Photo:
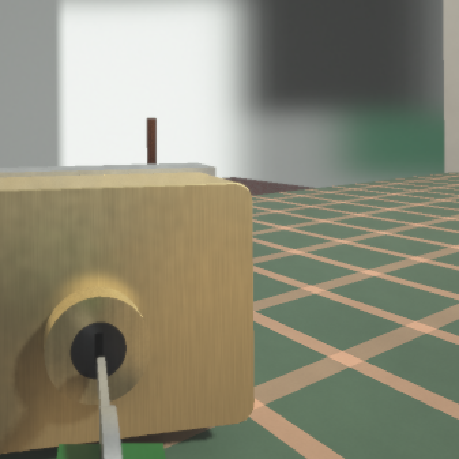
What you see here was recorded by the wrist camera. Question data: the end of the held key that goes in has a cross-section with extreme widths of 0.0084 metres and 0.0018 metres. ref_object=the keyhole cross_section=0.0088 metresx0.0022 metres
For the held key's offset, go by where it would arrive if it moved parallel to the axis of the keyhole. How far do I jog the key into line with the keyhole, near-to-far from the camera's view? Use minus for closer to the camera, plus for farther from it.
-3 mm
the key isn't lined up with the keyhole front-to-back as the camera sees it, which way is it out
back, away from the camera
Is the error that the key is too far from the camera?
Yes
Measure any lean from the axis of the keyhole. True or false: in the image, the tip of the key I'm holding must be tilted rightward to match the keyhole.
False
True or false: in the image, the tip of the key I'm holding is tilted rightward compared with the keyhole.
True
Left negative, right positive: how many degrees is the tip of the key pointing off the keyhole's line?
6°
